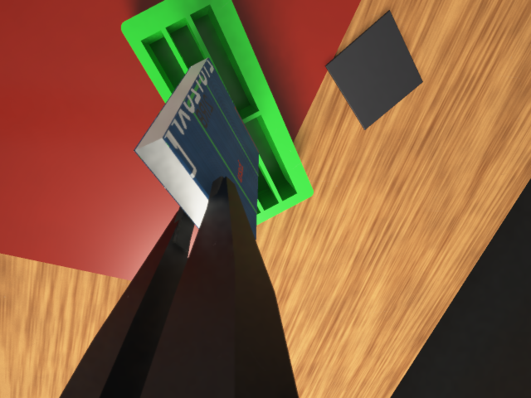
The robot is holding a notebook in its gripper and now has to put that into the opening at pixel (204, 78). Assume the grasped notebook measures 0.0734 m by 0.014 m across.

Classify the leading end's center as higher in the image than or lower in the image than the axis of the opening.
Lower
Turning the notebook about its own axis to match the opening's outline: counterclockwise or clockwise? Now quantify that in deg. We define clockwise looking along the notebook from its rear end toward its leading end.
Clockwise, 1 degree
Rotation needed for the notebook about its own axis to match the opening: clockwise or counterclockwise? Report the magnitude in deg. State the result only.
Clockwise, 1 degree
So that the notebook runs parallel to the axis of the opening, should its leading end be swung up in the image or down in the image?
Down
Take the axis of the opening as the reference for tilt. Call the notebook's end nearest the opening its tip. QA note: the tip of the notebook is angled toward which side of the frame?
Right
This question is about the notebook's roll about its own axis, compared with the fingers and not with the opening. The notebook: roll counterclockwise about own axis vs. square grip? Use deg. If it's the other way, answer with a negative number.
-14
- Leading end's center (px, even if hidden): (227, 112)
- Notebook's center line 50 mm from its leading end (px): (219, 147)
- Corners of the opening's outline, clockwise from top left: (165, 27), (185, 17), (238, 121), (221, 130)
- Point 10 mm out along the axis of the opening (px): (205, 79)
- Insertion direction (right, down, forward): [-0.21, -0.39, 0.90]
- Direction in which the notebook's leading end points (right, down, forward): [0.00, -0.63, 0.78]
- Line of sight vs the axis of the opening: 2 degrees
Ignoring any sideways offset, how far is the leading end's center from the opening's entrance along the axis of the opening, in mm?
Can't tell exactly from nearly end-on: roughly 2 to 26 mm. A side view would settle it.
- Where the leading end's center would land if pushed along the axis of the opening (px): (226, 110)
